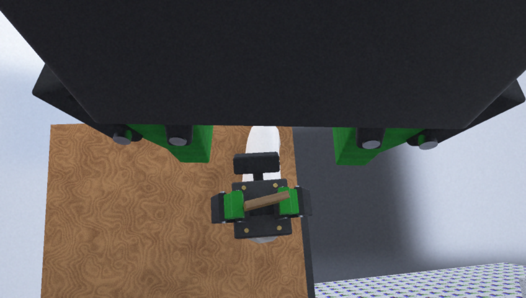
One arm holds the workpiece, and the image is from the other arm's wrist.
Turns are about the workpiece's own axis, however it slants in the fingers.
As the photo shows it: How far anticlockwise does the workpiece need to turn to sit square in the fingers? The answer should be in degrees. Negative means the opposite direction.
-10
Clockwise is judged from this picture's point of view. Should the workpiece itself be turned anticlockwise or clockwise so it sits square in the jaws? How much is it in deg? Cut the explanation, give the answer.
10° clockwise
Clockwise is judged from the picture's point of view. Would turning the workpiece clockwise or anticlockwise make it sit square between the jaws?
Clockwise
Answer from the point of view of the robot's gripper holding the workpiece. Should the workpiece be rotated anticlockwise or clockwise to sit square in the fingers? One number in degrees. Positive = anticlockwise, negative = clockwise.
+10
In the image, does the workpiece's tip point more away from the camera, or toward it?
Toward
